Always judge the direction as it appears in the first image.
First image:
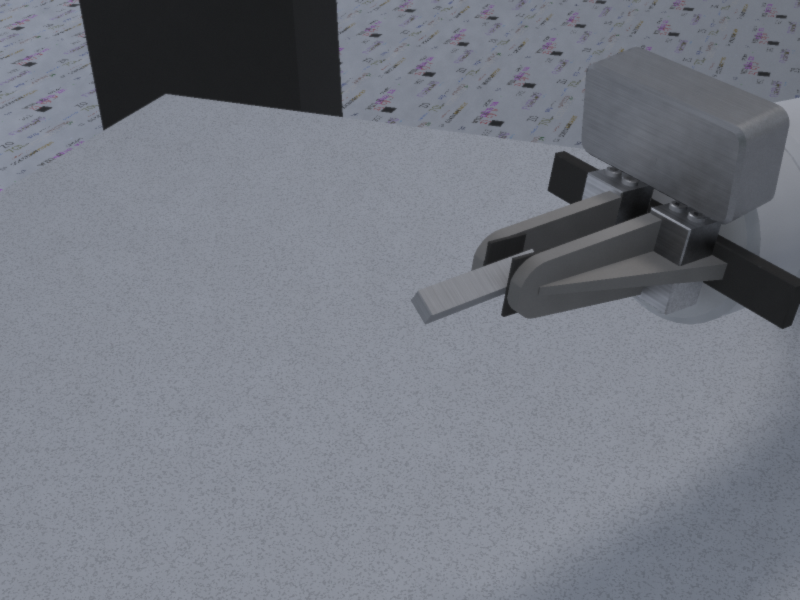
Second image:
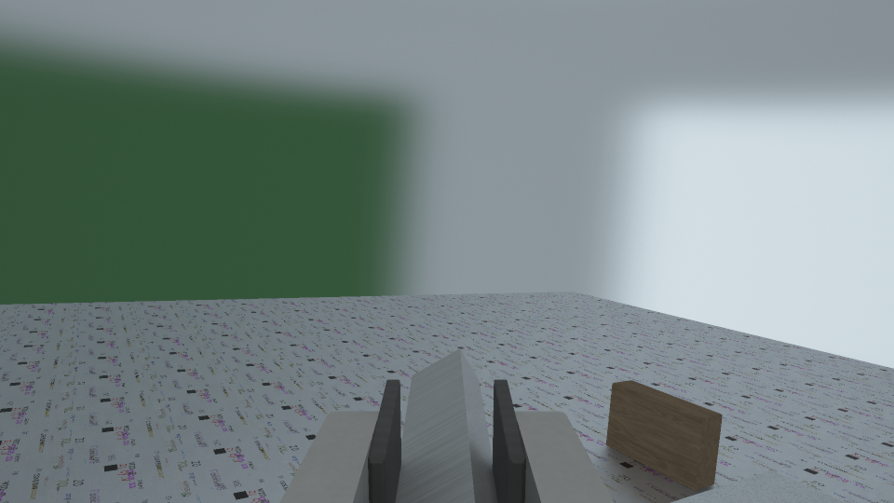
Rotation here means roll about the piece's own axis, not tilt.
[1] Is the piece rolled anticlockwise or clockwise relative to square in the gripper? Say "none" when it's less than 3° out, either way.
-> Clockwise
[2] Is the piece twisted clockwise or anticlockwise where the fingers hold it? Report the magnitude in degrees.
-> 30° clockwise
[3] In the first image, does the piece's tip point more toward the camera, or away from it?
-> Toward
